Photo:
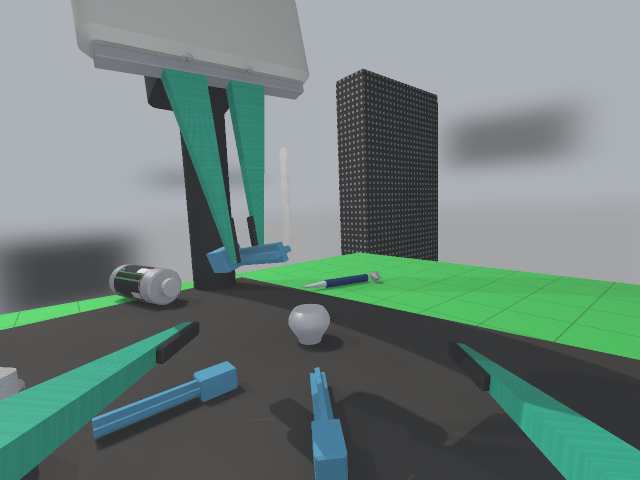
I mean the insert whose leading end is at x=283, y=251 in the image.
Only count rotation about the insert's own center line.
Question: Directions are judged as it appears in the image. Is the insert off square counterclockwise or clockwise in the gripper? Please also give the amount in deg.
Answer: counterclockwise, 16°
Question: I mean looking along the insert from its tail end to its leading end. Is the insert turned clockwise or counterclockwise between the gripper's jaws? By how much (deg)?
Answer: clockwise, 16°
